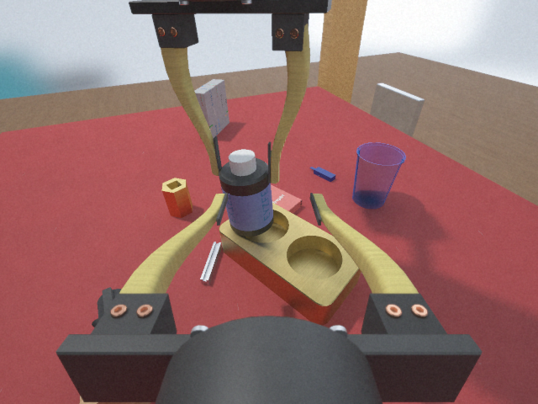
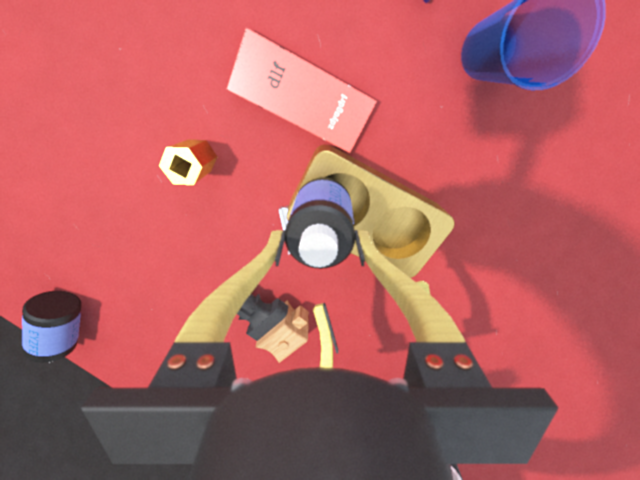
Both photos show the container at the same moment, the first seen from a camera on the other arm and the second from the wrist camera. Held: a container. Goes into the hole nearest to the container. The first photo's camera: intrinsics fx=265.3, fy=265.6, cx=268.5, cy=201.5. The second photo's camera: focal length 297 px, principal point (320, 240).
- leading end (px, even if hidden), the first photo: (252, 221)
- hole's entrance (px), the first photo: (264, 224)
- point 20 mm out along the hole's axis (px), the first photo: (263, 208)
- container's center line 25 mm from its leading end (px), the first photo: (248, 201)
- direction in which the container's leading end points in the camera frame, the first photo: [0.07, 0.77, 0.63]
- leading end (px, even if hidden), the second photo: (323, 203)
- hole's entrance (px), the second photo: (339, 203)
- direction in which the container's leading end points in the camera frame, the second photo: [0.05, -0.46, 0.88]
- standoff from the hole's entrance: 1.1 mm
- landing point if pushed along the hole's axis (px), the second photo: (323, 203)
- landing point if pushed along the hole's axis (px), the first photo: (252, 222)

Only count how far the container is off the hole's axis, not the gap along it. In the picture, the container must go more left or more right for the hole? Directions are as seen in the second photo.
More right

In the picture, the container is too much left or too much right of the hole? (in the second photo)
Too much left

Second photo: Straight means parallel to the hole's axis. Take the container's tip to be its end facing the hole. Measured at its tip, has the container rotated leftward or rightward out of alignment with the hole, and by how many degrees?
Rightward, 3°

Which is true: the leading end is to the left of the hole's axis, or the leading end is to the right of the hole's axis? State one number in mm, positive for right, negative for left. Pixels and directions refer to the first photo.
-11.7

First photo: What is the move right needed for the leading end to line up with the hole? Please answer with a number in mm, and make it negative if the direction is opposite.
11.7

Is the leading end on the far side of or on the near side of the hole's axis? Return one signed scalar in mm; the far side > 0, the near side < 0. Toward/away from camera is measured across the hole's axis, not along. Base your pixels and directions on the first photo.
3.8

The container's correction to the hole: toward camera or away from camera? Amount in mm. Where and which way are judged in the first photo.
Toward camera, 3.8 mm.
